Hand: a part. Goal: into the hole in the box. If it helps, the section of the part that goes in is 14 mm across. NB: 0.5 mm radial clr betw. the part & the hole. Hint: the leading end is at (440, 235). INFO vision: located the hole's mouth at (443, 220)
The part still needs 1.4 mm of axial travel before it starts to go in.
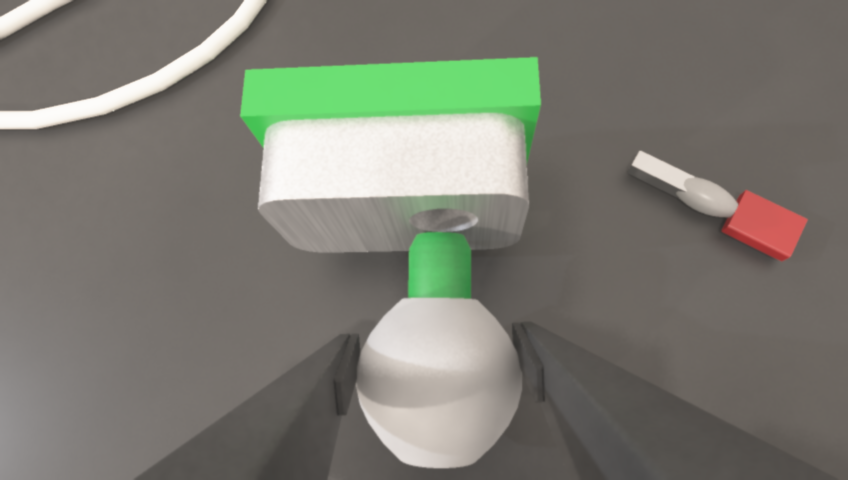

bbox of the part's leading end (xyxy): [416, 232, 464, 239]
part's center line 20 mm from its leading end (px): (439, 324)
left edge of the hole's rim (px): (409, 221)
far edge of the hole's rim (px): (443, 231)
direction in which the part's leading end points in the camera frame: [0.01, -0.99, 0.14]
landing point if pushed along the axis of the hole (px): (440, 230)
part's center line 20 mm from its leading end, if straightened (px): (441, 323)
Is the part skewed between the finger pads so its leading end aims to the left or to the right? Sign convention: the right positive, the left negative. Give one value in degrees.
5
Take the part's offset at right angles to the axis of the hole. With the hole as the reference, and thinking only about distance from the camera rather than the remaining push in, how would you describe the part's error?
Further from the camera than the target
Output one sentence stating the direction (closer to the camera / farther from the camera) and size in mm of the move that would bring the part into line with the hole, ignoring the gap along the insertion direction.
Move it 6 mm closer to the camera.
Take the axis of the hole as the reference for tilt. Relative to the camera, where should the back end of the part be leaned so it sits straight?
Toward the camera
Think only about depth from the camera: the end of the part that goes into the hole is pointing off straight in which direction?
Toward the camera
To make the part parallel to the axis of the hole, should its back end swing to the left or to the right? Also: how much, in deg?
1° right
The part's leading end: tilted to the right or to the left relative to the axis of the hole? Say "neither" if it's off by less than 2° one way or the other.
neither
